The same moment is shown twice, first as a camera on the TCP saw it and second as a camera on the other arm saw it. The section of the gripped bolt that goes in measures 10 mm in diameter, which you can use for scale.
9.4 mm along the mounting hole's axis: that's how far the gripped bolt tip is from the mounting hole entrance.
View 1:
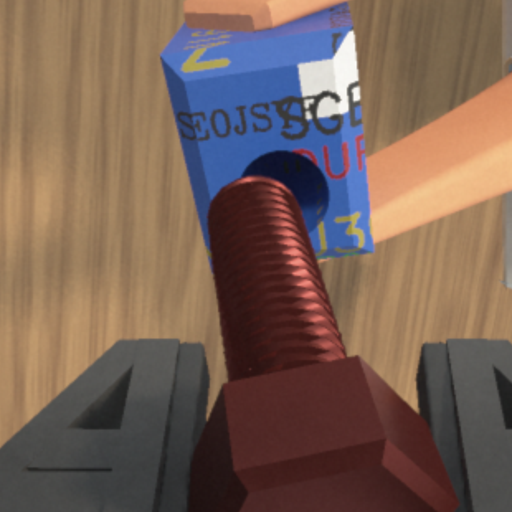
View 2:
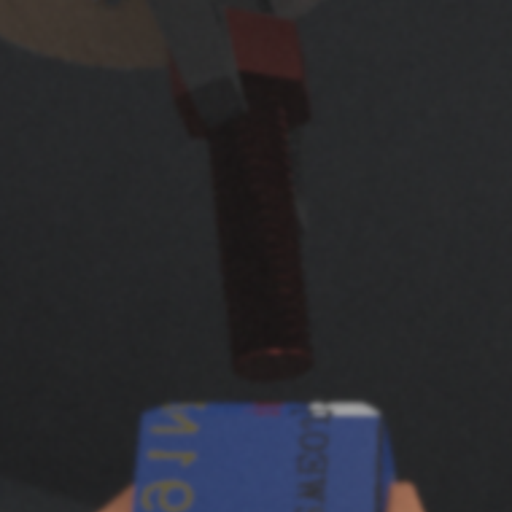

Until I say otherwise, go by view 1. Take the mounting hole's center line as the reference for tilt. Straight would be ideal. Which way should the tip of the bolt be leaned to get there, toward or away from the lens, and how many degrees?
Away from the lens, 6°
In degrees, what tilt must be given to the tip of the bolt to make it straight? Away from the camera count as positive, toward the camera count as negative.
+6°
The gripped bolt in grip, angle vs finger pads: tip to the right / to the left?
Left
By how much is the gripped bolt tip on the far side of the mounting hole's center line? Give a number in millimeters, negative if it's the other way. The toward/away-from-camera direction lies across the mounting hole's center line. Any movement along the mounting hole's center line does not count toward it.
-1
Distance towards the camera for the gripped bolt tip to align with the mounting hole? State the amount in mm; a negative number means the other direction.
-1
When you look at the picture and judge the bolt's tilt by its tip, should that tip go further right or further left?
The tip should go further right.
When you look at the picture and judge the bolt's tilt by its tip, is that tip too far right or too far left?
The tip is too far left.
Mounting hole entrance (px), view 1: [283, 197]
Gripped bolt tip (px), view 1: [253, 218]
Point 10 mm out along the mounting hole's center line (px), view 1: [280, 232]
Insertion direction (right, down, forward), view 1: [0.01, -0.60, 0.80]
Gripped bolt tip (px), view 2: [273, 369]
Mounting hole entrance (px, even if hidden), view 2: [249, 432]
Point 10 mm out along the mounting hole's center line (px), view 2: [256, 353]
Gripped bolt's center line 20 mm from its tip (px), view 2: [255, 210]
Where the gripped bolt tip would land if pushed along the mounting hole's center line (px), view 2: [268, 442]
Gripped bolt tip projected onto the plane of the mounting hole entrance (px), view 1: [258, 186]
